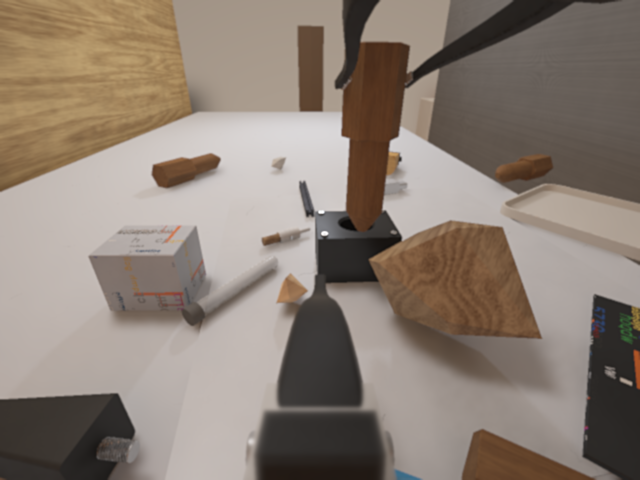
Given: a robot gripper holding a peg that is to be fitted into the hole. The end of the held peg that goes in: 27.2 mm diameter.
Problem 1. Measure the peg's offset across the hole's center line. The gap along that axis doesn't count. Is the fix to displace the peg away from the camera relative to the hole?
Yes
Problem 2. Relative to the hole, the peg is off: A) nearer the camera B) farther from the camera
A
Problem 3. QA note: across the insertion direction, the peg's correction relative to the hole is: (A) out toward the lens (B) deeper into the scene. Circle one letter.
B
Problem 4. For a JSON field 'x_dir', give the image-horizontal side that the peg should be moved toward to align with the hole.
left
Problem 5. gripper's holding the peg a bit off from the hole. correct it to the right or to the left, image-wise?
to the left
